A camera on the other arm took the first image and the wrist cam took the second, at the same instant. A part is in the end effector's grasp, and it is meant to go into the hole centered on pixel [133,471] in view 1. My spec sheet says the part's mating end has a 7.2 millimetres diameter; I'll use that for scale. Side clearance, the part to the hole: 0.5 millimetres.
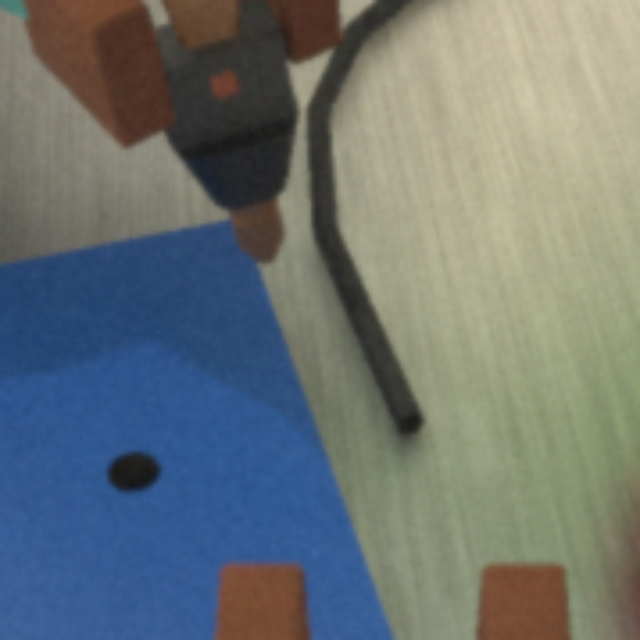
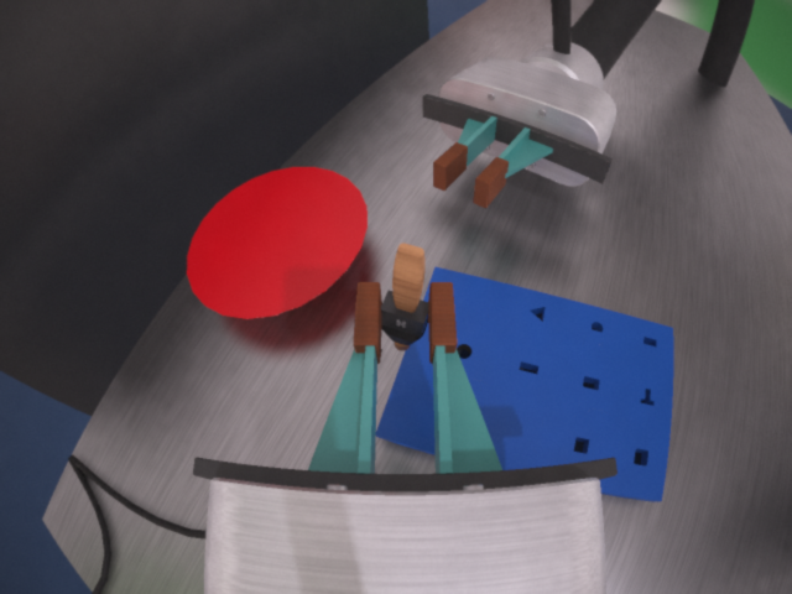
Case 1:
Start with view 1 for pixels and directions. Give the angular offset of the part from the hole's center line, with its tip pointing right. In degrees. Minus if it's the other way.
6
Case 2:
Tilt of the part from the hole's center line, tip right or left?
Right
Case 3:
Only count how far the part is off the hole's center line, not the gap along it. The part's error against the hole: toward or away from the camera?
Away
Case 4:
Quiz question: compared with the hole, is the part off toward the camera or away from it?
Away from it
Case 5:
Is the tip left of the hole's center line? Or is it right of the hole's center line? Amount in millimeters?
Right, 25 mm
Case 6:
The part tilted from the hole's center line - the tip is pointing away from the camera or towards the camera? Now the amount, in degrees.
Away, 3°
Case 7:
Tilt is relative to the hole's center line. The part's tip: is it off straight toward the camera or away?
Away, by 3°.
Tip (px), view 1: (265, 256)
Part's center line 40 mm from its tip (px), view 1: (204, 13)
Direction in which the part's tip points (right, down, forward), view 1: [0.11, 0.51, 0.85]
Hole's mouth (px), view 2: (464, 351)
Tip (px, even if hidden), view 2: (401, 347)
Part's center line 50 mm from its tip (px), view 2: (407, 287)
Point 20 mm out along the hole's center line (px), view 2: (466, 334)
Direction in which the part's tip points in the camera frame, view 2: [-0.04, 0.50, 0.87]
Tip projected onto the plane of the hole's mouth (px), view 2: (405, 364)
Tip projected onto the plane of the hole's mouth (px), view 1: (278, 367)
